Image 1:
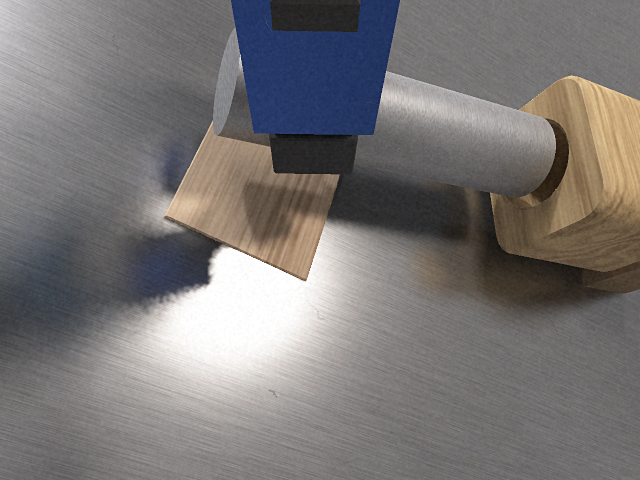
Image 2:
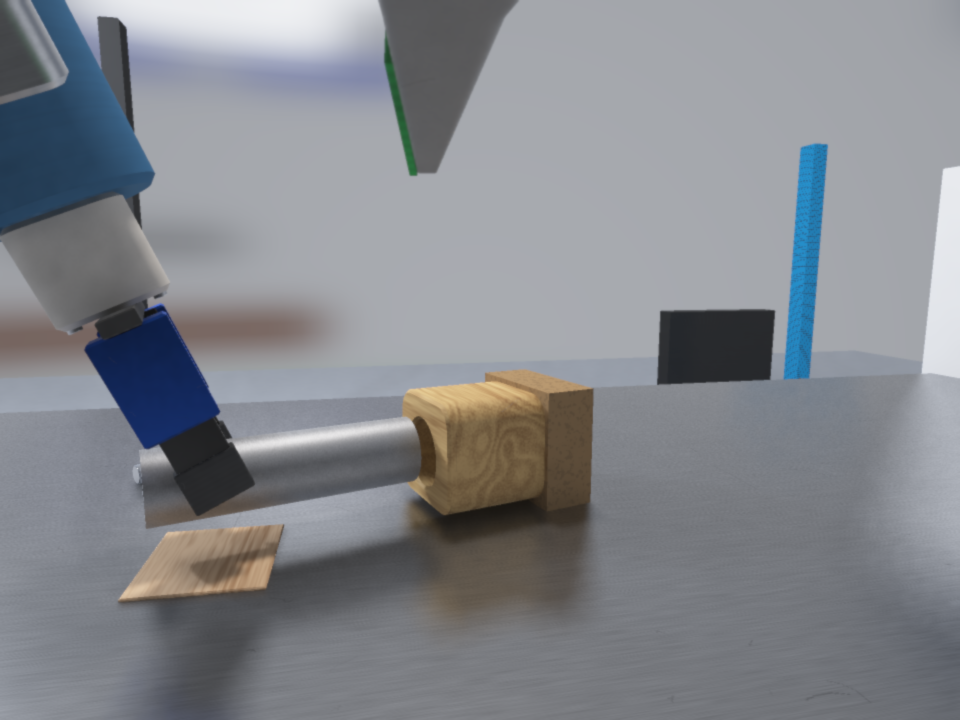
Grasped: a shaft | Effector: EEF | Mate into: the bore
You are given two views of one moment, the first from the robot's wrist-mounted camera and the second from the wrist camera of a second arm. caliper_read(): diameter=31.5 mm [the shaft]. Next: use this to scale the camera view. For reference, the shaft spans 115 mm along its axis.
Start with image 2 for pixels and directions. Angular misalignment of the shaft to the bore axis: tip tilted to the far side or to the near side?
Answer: Far side

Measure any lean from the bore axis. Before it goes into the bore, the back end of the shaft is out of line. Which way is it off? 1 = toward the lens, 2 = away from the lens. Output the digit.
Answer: 1

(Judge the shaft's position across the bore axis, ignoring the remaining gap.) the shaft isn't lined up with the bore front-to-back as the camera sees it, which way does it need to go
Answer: back, away from the camera

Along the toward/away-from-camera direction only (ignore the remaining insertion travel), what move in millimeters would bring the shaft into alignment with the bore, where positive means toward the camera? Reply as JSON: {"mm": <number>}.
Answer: {"mm": -1}

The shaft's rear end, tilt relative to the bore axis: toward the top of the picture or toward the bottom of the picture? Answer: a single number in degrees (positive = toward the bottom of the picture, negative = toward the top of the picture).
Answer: 1
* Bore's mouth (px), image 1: (530, 164)
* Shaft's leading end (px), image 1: (521, 156)
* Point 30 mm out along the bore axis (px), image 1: (468, 146)
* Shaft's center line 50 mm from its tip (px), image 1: (411, 128)
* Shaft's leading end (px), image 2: (408, 448)
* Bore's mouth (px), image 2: (421, 452)
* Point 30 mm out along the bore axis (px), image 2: (362, 461)
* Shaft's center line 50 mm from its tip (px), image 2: (304, 464)
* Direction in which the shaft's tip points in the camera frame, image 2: [0.87, -0.07, 0.48]
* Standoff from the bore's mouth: 7 mm
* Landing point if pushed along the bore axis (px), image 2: (421, 447)
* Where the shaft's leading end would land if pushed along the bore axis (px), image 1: (535, 160)

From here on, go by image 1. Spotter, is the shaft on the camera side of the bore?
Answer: Yes

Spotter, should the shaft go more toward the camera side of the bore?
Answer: No

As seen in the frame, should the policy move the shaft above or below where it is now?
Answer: Below

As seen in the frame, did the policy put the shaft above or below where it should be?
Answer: Above
